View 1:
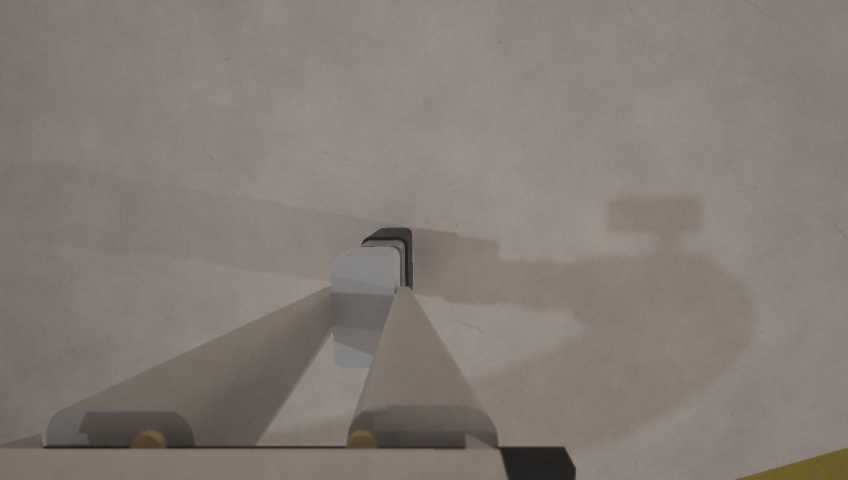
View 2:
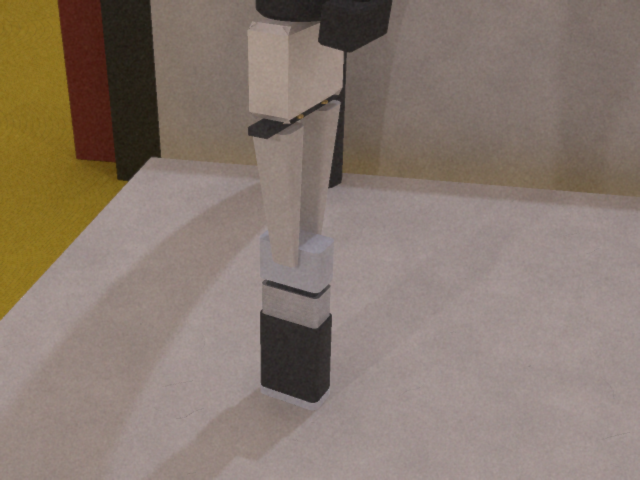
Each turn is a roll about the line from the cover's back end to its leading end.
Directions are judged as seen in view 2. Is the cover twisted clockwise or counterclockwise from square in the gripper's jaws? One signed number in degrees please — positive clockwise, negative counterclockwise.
0.0
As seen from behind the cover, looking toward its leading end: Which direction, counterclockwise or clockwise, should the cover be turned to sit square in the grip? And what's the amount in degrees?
0.0 degrees
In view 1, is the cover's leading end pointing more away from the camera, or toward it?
Away
